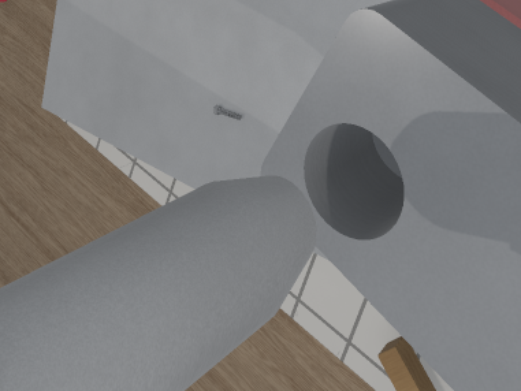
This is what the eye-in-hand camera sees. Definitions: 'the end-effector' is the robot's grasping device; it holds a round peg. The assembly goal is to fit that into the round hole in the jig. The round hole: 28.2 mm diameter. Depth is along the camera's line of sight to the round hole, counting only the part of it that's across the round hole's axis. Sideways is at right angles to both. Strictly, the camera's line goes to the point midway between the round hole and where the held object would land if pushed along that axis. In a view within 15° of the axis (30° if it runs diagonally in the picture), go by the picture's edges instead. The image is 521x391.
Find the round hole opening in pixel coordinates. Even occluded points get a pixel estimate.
(351, 180)

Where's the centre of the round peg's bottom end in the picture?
(280, 220)

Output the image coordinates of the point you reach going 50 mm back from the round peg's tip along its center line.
(77, 353)

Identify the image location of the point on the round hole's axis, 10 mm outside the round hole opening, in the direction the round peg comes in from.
(333, 194)

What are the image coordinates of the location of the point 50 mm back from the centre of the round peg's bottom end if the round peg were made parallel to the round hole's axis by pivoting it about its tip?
(92, 353)

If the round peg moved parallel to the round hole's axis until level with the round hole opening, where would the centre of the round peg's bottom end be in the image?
(362, 162)

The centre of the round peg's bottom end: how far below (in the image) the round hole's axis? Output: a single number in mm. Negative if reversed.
-2.0

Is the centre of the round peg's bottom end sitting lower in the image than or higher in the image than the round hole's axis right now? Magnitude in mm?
higher, 2.0 mm

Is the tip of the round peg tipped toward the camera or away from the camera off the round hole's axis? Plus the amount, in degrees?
toward, 4°

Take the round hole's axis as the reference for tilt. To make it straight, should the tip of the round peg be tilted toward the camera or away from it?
The tip should be tilted 4° away from the camera.

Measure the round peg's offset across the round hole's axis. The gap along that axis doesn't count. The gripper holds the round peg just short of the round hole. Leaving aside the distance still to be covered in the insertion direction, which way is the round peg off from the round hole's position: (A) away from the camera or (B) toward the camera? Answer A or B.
B

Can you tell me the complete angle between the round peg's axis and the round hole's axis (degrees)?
4°
